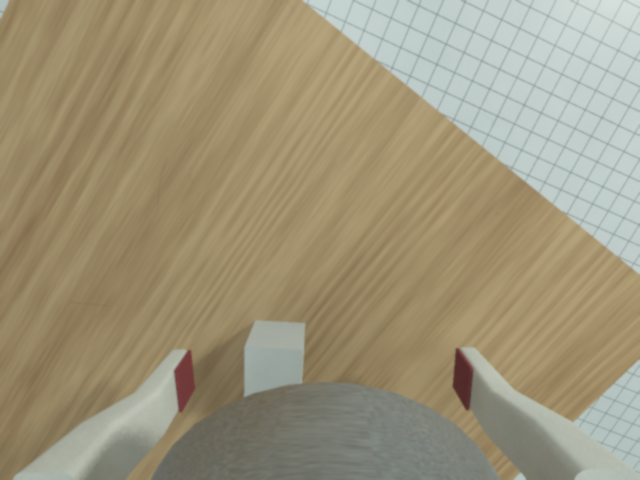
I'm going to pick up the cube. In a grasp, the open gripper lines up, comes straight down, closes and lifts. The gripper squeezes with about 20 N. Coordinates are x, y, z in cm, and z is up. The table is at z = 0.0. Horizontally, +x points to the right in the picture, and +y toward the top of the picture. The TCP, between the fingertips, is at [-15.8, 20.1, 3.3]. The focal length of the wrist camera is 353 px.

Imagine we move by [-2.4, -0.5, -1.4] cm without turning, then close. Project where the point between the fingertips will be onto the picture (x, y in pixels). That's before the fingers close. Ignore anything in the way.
[269, 359]

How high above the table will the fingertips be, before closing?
1.9 cm

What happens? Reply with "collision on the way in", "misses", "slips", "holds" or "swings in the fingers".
holds

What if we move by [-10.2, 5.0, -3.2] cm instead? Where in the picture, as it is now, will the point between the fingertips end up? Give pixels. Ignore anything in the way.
[98, 228]
